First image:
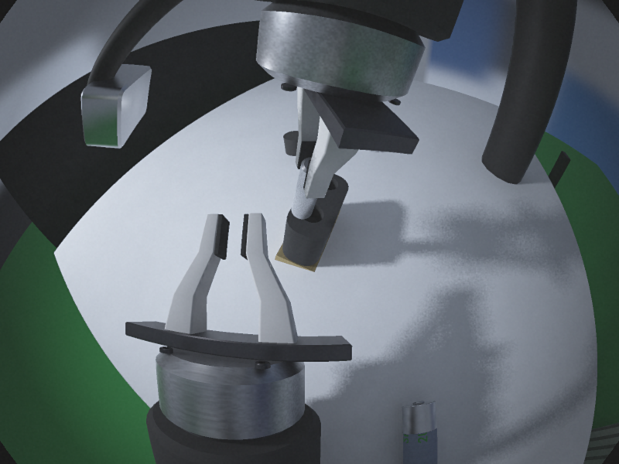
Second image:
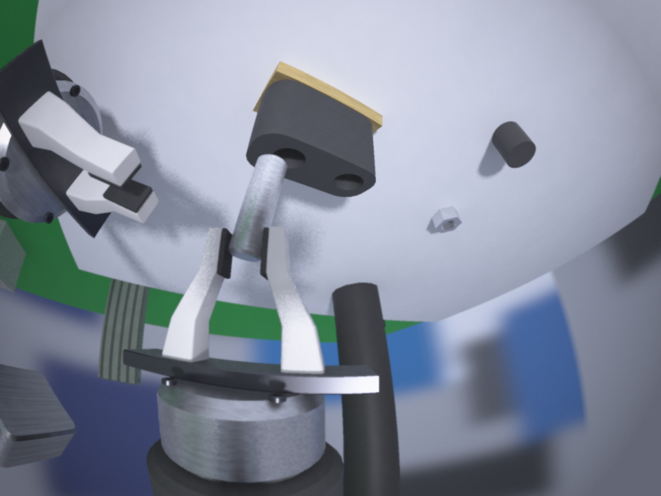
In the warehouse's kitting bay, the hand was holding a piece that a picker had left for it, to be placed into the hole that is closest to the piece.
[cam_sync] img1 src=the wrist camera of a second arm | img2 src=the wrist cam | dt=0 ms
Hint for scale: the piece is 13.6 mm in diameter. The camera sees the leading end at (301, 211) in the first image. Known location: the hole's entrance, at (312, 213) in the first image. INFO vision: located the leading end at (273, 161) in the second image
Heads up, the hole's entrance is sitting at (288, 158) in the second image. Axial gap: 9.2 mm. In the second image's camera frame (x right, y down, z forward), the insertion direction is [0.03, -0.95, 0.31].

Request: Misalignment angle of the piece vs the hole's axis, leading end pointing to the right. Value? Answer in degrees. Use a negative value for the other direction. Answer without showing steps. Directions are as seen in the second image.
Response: 7

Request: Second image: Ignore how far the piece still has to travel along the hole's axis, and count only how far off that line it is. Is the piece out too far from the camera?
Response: No

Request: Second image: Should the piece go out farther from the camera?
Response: Yes

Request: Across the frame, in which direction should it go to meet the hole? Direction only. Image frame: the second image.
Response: right

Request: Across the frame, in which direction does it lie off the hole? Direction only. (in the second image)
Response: left
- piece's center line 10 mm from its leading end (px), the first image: (304, 202)
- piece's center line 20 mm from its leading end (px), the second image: (260, 201)
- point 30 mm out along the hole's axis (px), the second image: (281, 214)
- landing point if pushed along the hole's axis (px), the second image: (276, 146)
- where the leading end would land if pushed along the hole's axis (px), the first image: (299, 219)

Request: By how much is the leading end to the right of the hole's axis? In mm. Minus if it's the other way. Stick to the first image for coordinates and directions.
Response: -7.3

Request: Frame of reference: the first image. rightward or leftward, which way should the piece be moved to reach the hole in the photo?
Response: rightward
